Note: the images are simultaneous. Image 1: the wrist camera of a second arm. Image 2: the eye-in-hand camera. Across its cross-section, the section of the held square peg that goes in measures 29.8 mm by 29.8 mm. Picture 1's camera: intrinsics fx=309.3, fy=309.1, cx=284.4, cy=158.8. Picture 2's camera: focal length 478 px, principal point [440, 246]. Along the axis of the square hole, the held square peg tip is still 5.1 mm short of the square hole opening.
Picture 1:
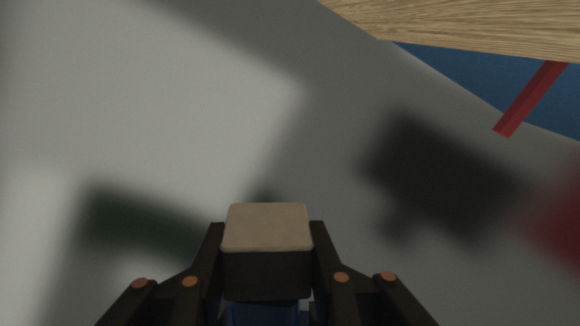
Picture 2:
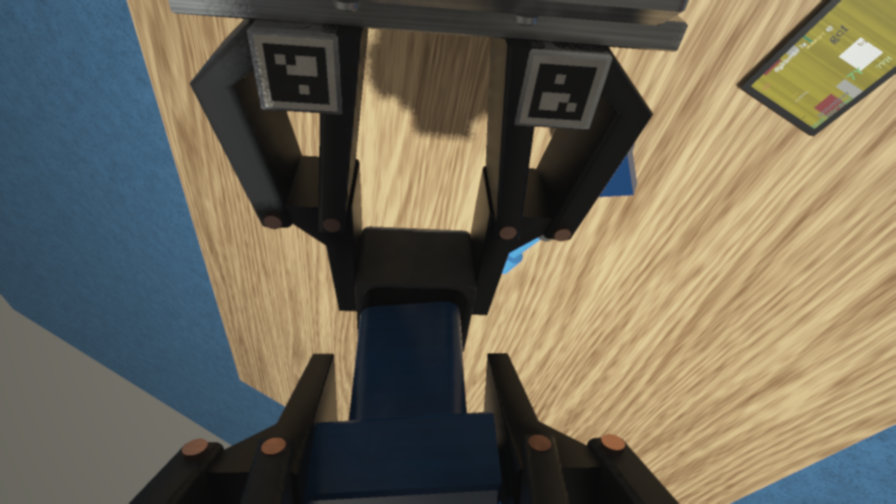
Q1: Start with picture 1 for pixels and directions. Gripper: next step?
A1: Turn the held square peg 9 degrees clockwise, as seen from its rear end. Then push it straight in.

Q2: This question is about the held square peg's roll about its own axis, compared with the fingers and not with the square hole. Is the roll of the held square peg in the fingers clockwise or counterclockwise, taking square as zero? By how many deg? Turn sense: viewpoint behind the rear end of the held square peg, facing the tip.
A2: counterclockwise, 7 degrees

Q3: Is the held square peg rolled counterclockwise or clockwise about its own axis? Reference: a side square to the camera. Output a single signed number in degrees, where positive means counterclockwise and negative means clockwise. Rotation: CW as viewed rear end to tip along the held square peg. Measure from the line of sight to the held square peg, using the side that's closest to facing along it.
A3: 10

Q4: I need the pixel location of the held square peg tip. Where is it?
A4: [267, 280]

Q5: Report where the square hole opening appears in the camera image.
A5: [267, 270]

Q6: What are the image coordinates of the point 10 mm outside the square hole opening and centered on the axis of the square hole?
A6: [268, 287]

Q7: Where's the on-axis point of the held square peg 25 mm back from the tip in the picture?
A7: [268, 320]

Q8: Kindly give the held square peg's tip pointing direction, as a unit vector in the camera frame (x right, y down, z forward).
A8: [0.01, -0.94, -0.35]

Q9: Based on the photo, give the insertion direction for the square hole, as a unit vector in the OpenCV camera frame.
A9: [0.01, -0.94, -0.35]

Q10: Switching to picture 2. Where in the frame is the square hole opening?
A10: [413, 322]

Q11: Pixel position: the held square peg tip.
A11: [413, 334]

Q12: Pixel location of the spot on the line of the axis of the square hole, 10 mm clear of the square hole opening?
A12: [413, 348]

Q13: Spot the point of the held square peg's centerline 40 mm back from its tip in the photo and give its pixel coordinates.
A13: [412, 464]

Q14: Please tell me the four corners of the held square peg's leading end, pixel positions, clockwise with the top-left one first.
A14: [357, 307], [458, 300], [463, 357], [374, 363]

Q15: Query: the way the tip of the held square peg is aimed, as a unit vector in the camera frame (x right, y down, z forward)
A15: [-0.03, -0.69, 0.72]

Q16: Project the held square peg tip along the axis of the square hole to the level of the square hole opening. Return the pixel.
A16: [413, 321]

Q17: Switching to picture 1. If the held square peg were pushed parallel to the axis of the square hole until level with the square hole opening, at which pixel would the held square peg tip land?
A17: [267, 271]

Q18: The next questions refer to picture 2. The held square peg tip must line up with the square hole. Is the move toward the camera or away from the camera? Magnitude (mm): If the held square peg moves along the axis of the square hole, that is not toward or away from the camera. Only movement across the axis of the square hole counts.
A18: away, 1 mm
